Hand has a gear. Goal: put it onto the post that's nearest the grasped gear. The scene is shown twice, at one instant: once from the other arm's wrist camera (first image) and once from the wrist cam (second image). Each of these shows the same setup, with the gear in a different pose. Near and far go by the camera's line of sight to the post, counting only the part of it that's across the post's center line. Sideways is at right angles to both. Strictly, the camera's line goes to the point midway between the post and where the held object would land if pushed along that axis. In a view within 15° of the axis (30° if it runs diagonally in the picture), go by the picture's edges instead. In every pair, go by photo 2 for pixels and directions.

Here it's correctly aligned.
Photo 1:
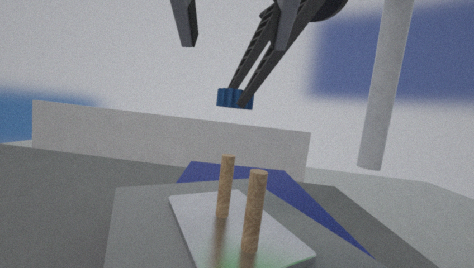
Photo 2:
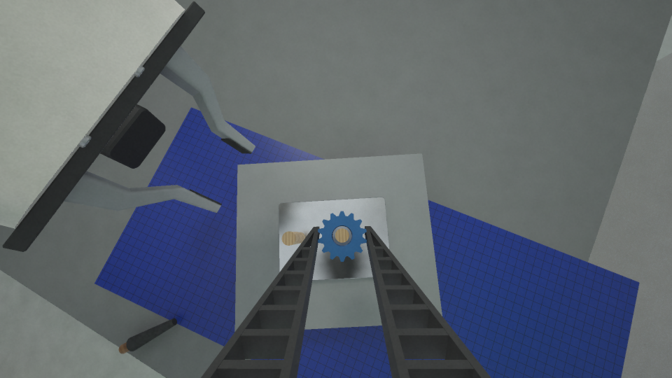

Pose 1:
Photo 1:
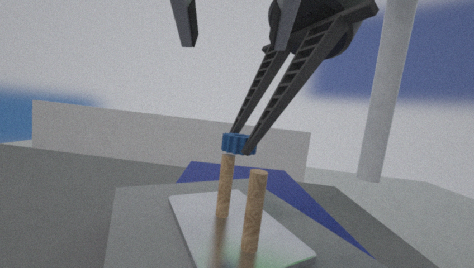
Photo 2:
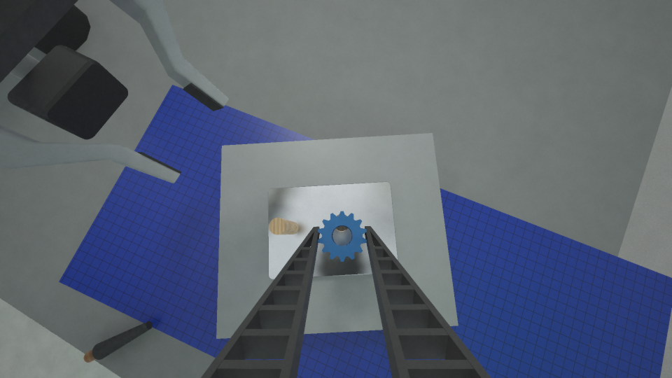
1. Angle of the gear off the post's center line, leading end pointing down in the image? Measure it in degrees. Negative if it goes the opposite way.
0

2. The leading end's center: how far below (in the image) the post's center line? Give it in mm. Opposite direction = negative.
9.1
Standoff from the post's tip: 3.6 mm

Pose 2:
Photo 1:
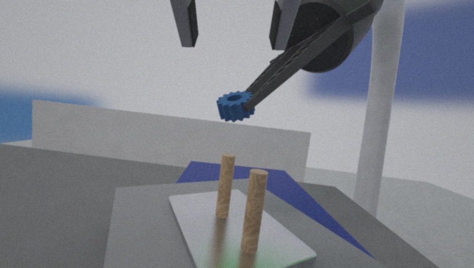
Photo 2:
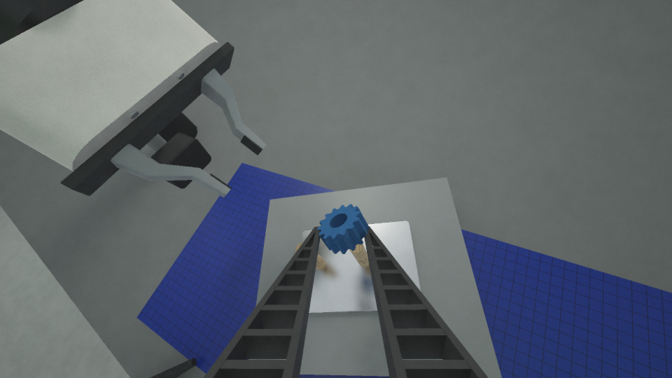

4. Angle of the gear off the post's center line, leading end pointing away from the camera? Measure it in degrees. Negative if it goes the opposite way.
-31

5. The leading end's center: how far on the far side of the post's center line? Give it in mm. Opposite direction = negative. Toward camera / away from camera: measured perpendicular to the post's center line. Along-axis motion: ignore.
-4.0
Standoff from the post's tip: 37.1 mm

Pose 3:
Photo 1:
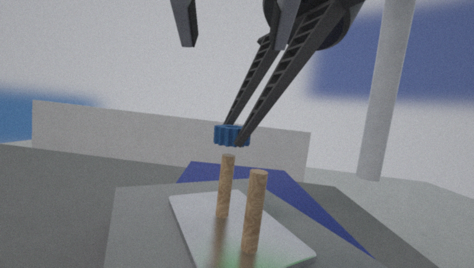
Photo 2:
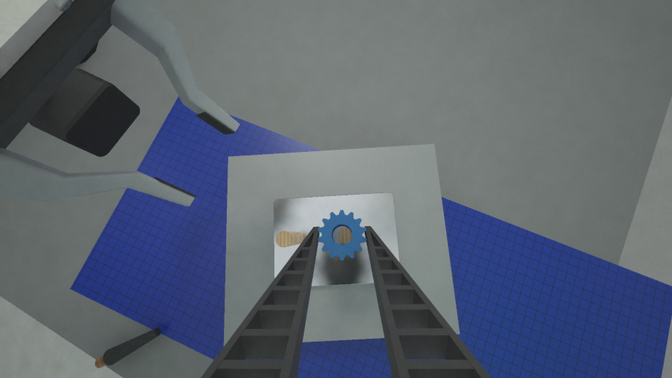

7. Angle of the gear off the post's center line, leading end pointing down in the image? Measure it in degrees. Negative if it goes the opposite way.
3

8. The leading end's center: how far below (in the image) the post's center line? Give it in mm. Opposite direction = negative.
0.1
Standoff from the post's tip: 11.0 mm

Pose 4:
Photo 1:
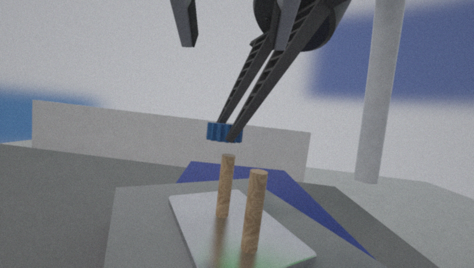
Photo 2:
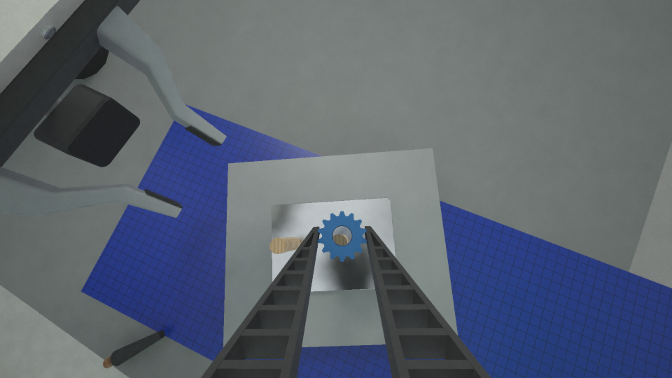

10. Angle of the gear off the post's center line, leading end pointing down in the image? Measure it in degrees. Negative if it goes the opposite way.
0

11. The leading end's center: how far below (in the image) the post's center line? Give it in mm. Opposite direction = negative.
-4.8
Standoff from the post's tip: 12.2 mm

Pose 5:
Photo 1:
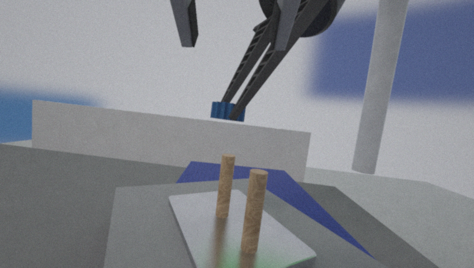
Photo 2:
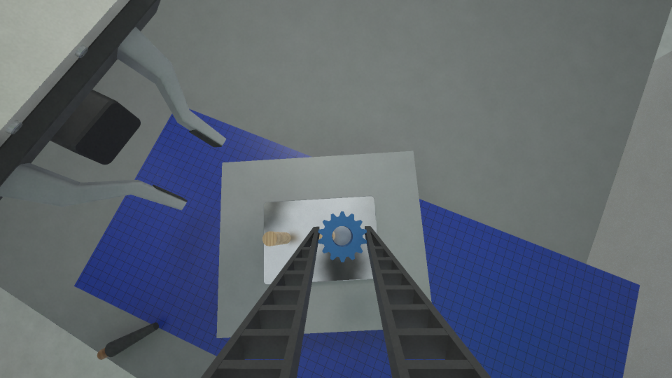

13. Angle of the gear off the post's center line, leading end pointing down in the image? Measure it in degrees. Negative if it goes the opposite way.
-2

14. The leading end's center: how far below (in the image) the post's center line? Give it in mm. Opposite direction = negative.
0.1
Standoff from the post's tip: 30.0 mm
